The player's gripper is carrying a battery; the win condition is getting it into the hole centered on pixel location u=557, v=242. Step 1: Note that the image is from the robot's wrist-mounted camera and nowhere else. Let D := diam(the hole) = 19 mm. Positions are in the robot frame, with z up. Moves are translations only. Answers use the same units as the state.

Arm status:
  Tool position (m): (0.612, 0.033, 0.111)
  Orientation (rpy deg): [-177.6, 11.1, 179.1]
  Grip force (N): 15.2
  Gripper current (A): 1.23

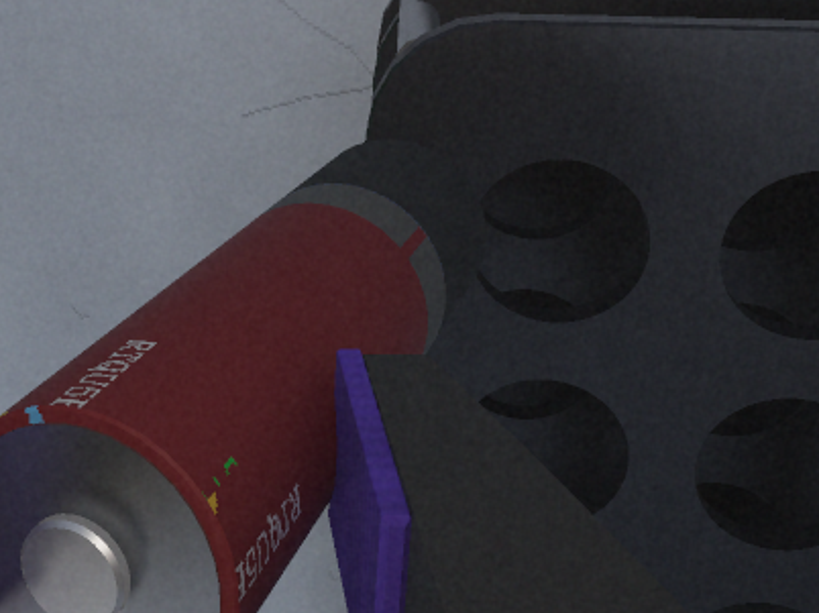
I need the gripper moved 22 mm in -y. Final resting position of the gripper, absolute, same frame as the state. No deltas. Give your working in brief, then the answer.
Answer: Now at (0.612, 0.033, 0.111)
Move by (0.000, -0.022, 0.000)
x: 0.612 + 0.000 = 0.612
y: 0.033 - 0.022 = 0.011
z: 0.111 + 0.000 = 0.111
Answer: (0.612, 0.011, 0.111)
